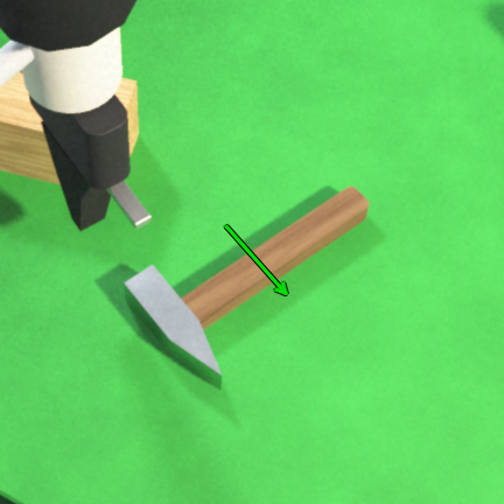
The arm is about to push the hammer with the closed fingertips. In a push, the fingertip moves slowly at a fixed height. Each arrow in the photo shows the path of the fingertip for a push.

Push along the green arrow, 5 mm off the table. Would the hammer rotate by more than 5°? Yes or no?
Yes
